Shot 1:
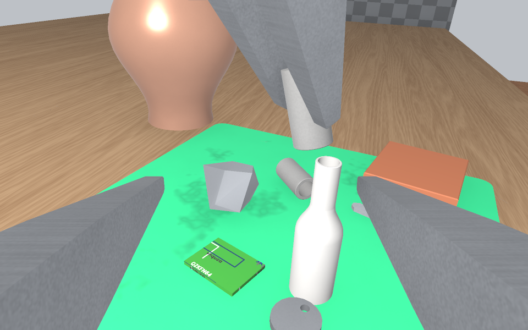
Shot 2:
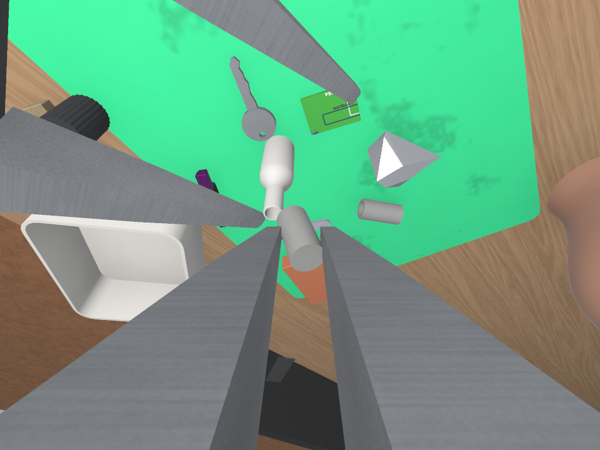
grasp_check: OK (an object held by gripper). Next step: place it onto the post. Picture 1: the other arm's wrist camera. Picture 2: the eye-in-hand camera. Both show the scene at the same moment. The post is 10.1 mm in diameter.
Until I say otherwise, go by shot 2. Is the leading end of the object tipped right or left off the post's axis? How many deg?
Left, 14 degrees
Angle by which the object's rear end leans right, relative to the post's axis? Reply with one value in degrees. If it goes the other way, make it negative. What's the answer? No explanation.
14
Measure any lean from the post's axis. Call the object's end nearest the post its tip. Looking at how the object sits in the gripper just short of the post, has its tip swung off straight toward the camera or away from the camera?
Its tip has swung 8° away from the camera.
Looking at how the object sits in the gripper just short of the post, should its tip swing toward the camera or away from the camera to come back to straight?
Its tip should swing 8° toward the camera.
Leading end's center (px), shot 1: (313, 144)
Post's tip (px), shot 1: (328, 161)
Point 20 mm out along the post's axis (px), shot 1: (336, 111)
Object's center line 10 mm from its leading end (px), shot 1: (309, 119)
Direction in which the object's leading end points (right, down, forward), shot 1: [0.19, 0.93, 0.32]
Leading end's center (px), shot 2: (291, 218)
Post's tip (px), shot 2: (272, 213)
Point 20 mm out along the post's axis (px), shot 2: (270, 241)
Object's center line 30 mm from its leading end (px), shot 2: (307, 257)
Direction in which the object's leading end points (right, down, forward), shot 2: [-0.25, -0.57, 0.78]
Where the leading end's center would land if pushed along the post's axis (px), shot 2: (292, 213)
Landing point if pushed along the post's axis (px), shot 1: (312, 151)
